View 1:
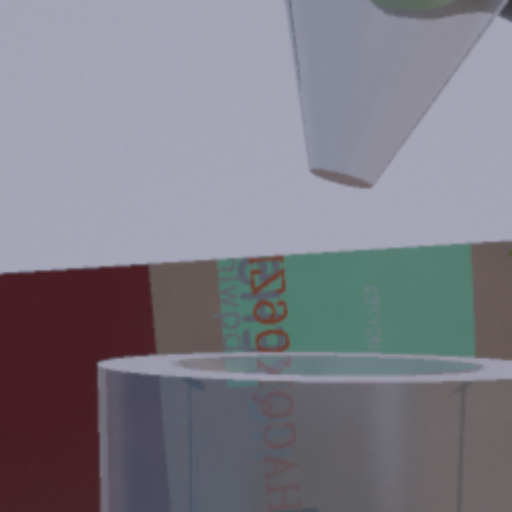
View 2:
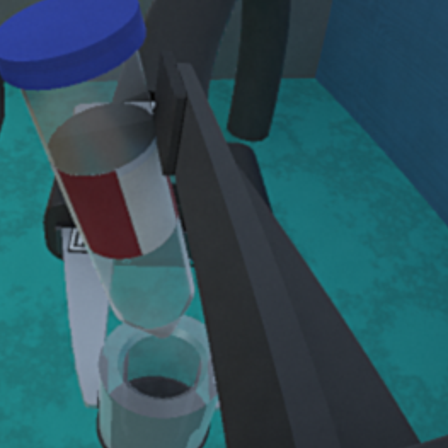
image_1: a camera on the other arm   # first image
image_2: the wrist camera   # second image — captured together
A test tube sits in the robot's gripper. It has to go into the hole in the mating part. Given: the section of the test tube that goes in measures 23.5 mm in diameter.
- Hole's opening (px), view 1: (327, 364)
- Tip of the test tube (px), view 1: (340, 178)
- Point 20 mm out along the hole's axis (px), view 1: (330, 143)
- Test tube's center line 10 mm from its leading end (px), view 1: (368, 66)
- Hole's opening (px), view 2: (163, 361)
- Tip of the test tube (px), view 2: (163, 330)
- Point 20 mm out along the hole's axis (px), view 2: (168, 328)
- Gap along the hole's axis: 17 mm
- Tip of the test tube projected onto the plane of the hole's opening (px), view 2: (160, 358)
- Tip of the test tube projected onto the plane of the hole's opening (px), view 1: (337, 365)

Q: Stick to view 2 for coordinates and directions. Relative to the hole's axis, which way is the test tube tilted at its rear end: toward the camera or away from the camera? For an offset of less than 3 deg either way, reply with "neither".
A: Toward

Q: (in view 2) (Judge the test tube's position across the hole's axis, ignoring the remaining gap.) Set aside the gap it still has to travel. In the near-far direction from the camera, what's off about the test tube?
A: It's too far from the camera.

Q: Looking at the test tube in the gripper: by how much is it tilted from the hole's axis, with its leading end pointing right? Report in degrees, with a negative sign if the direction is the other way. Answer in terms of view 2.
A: 12

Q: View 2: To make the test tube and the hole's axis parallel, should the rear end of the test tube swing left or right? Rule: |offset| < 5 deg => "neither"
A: Right

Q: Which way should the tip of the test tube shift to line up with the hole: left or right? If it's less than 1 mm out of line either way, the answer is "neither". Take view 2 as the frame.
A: Right
